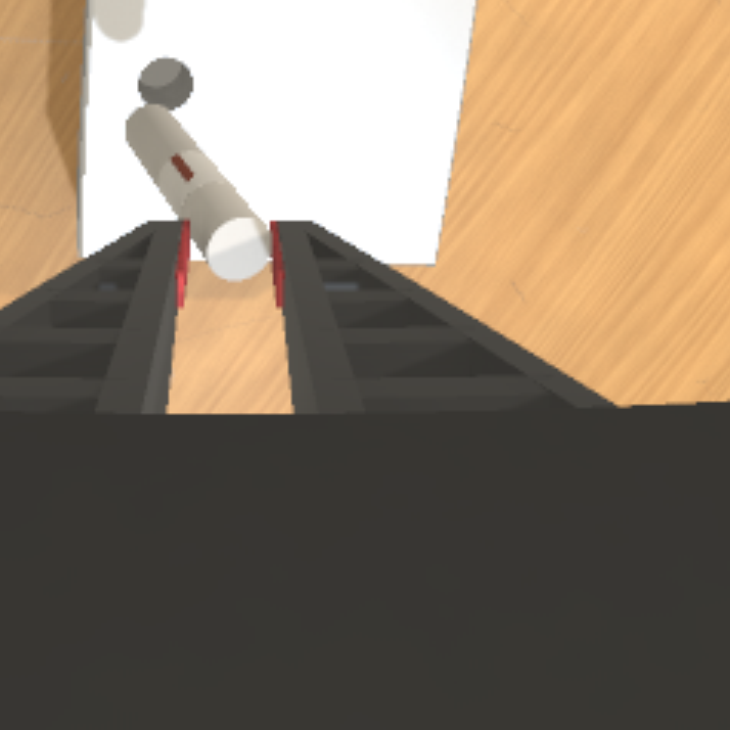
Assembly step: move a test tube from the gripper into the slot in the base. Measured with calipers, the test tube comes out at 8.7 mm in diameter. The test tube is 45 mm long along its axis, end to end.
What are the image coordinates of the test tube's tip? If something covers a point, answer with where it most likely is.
(148, 127)

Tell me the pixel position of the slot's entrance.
(165, 84)

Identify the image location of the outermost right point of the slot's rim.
(193, 83)

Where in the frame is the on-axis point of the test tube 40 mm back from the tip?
(226, 230)

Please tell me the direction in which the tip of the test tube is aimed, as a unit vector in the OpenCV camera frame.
[-0.32, -0.44, 0.84]

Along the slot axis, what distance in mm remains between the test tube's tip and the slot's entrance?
Unclear from nearly end-on: roughly 10 to 29 mm. A look from the side would settle it.

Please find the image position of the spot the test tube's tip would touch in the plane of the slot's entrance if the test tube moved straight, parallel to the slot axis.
(139, 95)

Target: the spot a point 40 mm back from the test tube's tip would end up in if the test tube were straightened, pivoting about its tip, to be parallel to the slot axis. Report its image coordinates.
(172, 211)

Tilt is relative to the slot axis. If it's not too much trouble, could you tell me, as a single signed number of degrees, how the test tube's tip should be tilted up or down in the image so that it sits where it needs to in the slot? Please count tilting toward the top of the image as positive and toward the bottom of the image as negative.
-5°

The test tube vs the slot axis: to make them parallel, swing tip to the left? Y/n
no

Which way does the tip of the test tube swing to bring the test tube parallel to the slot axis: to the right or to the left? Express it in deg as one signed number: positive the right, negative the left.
10

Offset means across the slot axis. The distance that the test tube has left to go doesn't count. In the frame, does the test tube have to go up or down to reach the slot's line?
It has to go up in the frame.

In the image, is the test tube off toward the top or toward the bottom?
Bottom
